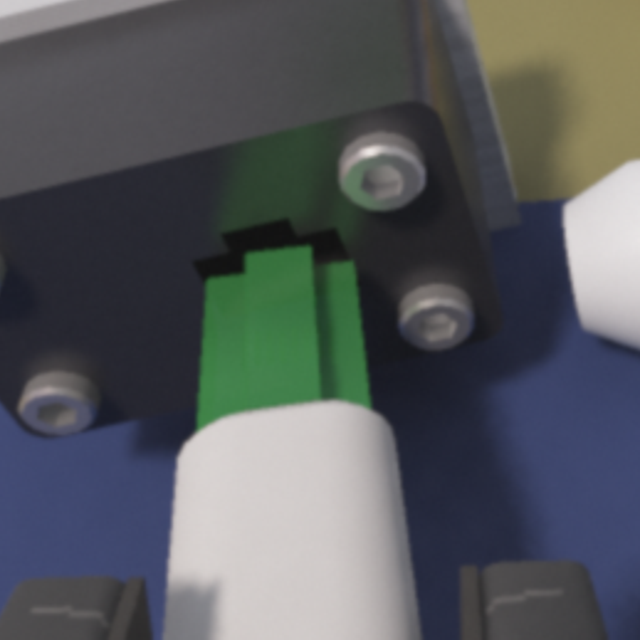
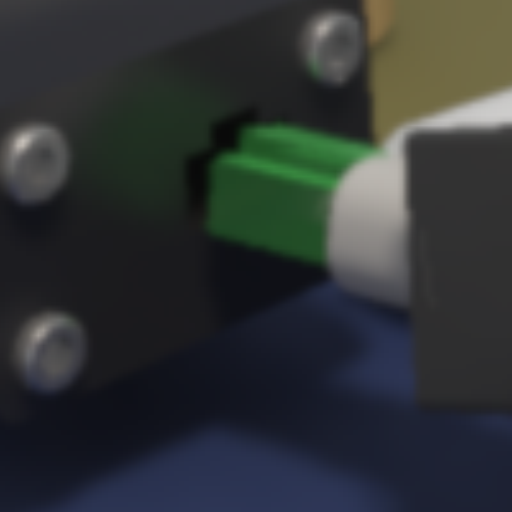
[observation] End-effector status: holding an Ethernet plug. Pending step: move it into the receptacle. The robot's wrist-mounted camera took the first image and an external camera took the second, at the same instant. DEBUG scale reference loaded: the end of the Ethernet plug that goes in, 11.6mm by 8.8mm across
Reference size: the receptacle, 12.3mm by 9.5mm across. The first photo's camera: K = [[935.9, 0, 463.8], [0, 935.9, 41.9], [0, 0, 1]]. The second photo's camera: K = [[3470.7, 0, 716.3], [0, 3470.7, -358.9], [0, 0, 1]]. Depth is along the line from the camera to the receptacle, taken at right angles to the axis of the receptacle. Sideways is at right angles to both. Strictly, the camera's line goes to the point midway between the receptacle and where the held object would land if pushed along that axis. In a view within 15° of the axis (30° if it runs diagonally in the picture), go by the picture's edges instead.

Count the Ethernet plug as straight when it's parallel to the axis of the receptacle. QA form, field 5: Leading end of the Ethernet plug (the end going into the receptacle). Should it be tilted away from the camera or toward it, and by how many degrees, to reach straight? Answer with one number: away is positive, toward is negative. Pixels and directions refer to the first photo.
-2°

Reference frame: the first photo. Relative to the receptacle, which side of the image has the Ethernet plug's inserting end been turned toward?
Left

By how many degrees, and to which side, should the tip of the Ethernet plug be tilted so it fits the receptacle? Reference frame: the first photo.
5° to the right

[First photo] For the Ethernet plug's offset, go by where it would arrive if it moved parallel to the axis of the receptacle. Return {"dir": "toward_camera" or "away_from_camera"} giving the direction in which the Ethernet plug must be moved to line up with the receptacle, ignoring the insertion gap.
{"dir": "toward_camera"}

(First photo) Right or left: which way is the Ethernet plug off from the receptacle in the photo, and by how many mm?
Right, 1 mm

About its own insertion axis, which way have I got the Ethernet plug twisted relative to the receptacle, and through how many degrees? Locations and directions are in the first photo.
Clockwise, through 14 degrees.
